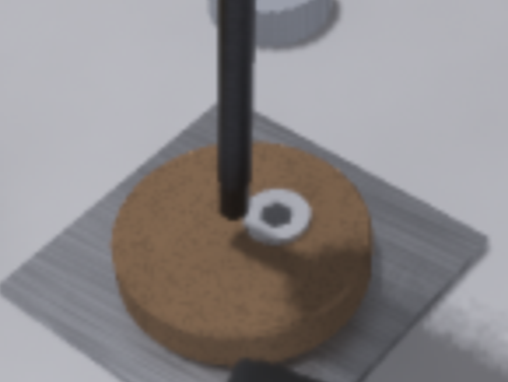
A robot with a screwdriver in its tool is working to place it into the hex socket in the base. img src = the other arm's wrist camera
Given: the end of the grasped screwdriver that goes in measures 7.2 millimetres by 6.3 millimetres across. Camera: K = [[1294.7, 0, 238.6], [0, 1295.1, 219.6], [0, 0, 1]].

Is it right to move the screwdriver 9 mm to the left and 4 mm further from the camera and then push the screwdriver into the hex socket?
No. That move goes the wrong way. Swing the screwdriver's upper end 4.0° to the left, pivoting on its leading end. Twist it 2.3° anticlockwise, as seen from its upper end. Move the screwdriver 9 mm to the right and 4 mm further from the camera. Then slide it straight in.
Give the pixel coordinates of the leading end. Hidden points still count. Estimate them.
x=234, y=210
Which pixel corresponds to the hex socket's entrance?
x=276, y=213
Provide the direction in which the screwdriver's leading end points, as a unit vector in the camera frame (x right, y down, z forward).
[-0.01, 0.67, 0.74]
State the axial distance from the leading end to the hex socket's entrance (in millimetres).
6 mm
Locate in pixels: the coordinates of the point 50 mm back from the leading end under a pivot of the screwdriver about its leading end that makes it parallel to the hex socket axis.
x=218, y=33
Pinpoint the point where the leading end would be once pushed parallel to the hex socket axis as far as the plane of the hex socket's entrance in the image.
x=236, y=230
